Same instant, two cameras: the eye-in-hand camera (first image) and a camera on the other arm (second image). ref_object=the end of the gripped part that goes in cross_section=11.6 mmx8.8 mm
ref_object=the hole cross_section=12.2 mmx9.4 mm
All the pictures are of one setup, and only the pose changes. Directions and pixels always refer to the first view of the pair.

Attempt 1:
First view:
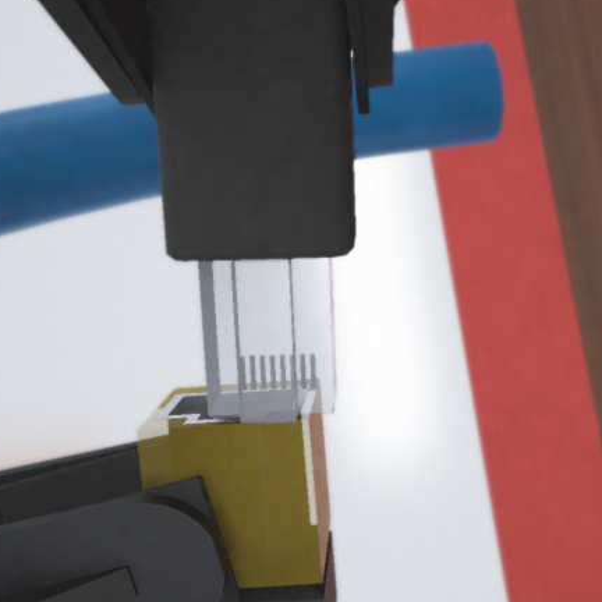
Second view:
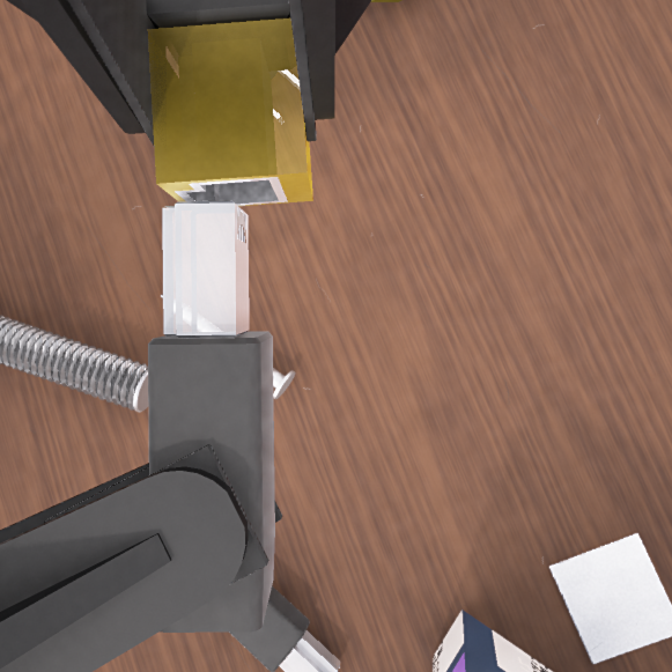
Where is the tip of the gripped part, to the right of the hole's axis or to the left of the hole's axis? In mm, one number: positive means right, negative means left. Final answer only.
3.8
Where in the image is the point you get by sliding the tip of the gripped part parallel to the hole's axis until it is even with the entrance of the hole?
(275,410)

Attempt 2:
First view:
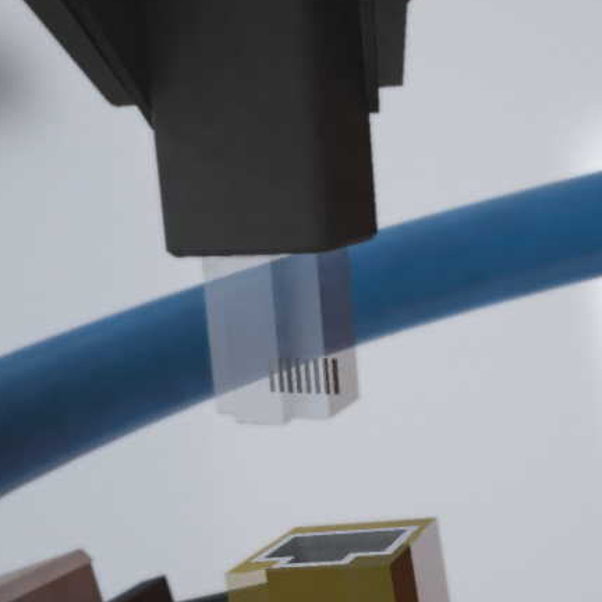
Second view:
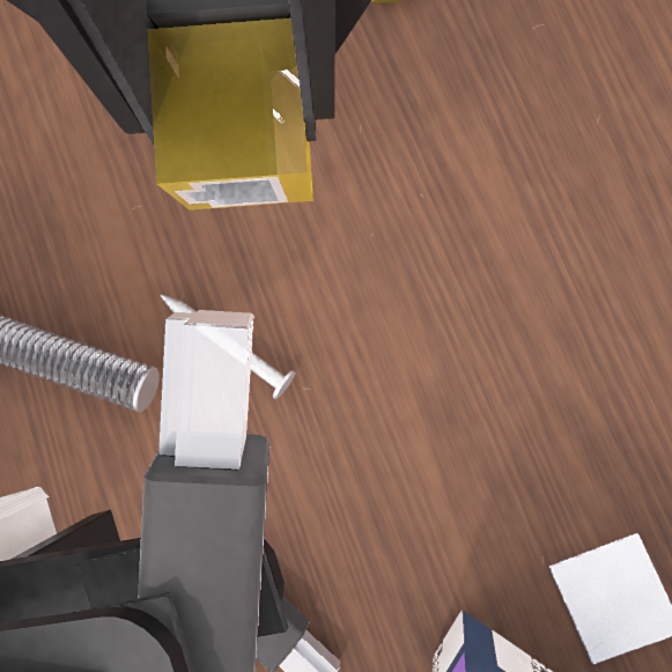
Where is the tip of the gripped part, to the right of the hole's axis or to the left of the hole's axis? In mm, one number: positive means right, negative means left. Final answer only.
-2.5
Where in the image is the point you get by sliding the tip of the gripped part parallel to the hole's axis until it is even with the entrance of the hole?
(310,554)

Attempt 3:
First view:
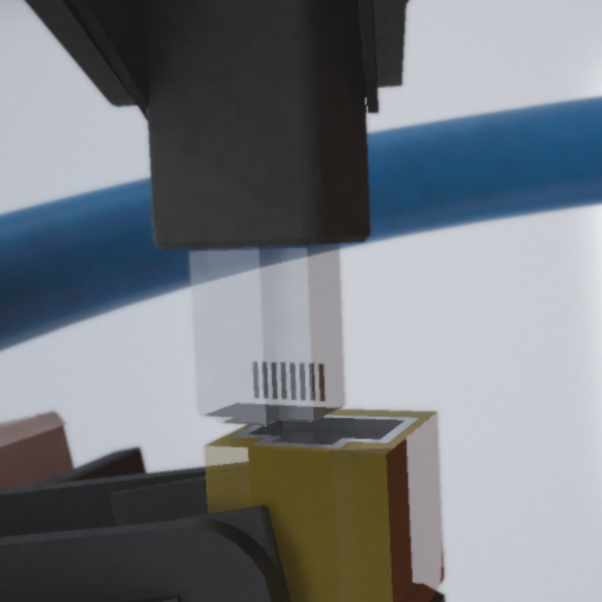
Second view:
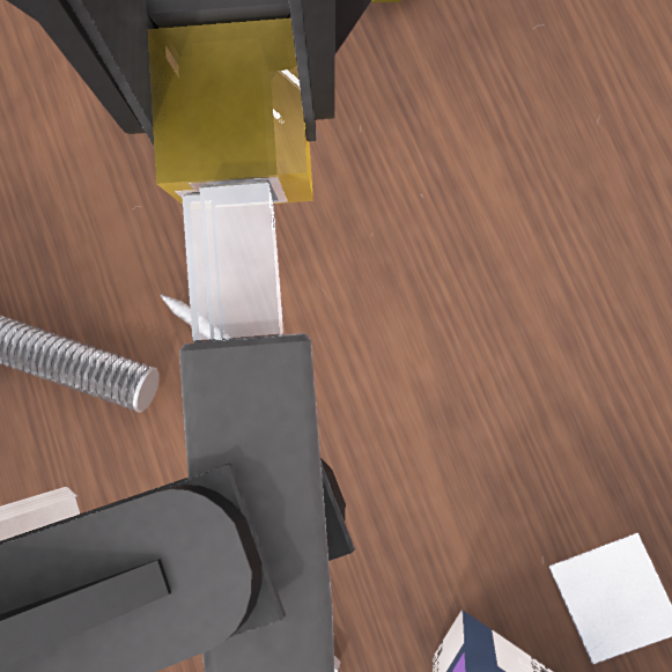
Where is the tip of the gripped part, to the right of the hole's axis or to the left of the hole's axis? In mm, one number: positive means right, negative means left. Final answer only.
-4.8
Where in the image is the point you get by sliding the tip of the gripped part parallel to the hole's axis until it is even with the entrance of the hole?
(272,424)
